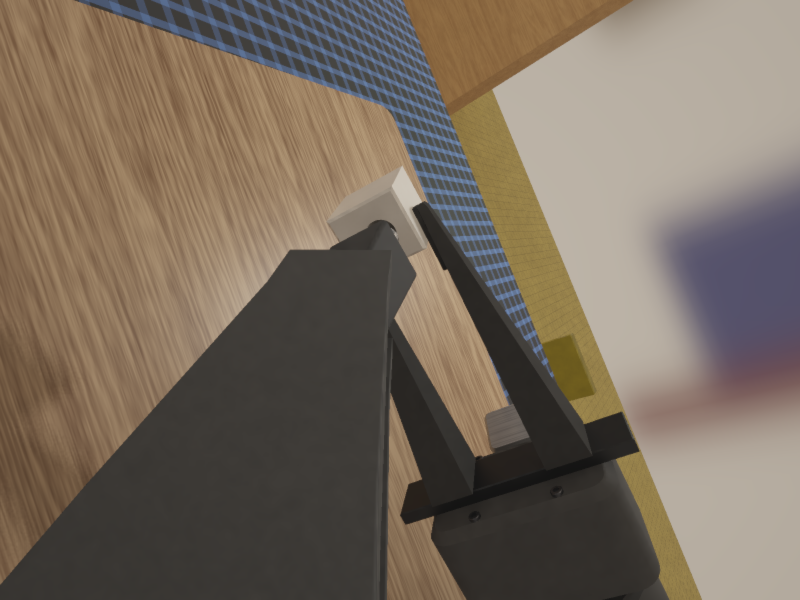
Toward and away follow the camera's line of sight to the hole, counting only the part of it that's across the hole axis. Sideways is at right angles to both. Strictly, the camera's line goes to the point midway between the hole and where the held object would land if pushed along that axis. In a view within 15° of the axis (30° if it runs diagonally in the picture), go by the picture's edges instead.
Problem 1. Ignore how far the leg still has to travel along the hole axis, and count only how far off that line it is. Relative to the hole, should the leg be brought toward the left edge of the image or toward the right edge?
It should be brought toward the left edge.
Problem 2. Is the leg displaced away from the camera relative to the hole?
No
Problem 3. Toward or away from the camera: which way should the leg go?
Away from the camera
